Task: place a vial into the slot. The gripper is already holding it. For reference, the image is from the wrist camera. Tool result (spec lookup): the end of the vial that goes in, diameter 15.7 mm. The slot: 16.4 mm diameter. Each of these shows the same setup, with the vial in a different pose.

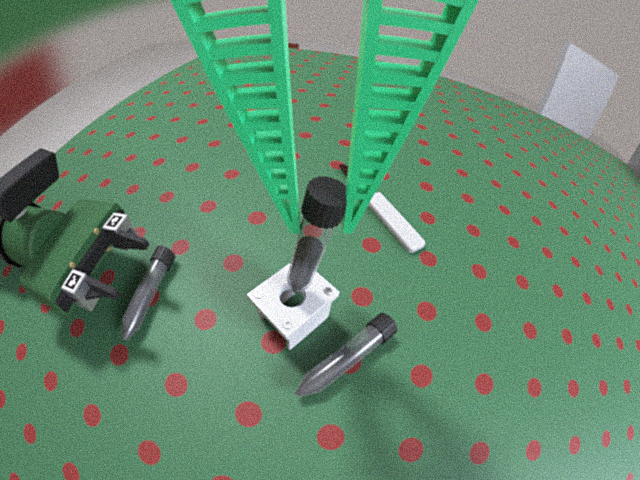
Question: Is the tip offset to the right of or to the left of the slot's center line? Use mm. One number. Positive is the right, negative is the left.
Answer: +2.6
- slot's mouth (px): (291, 295)
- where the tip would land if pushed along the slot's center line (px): (295, 291)

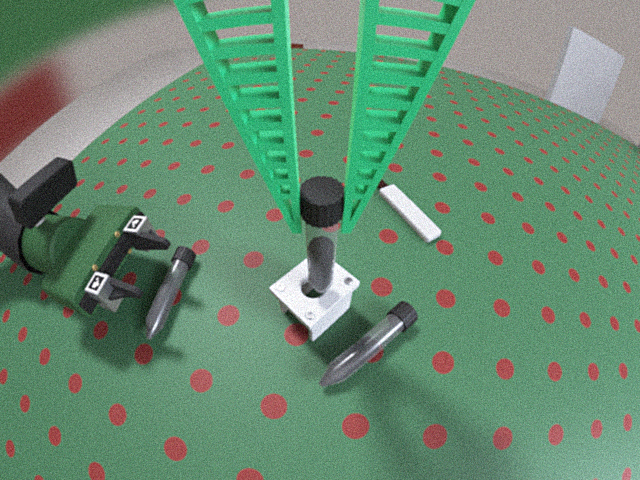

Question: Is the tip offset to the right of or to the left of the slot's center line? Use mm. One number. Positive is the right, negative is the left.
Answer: +5.3
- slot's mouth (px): (312, 286)
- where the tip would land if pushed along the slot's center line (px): (320, 290)

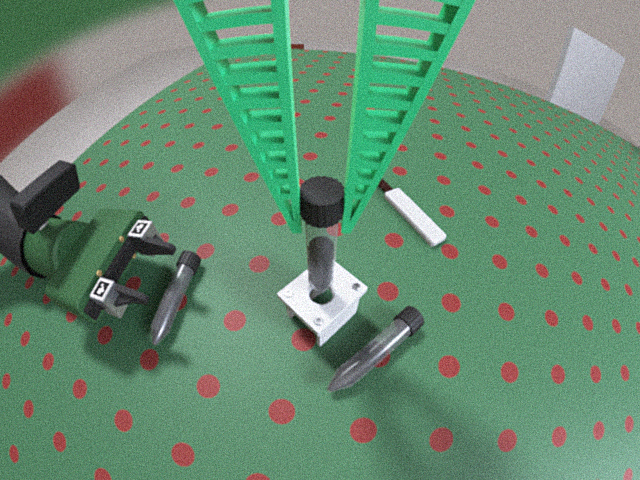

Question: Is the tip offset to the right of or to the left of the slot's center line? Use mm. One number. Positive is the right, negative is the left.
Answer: 0.0
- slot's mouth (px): (320, 292)
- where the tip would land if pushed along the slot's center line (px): (320, 292)

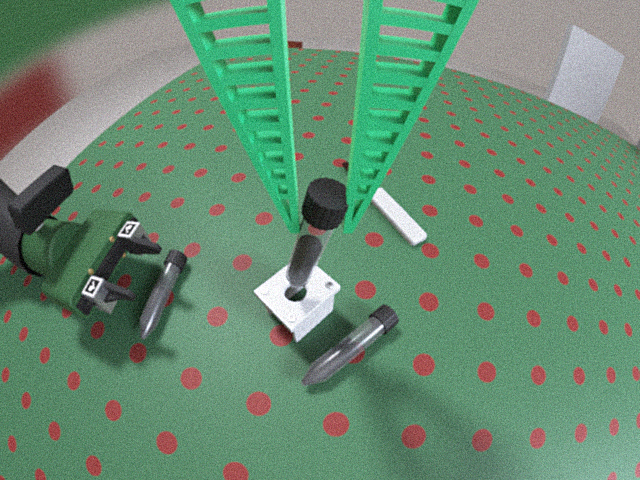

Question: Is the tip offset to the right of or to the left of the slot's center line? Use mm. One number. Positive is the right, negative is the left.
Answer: -0.3
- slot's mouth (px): (295, 290)
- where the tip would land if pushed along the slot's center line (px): (295, 293)
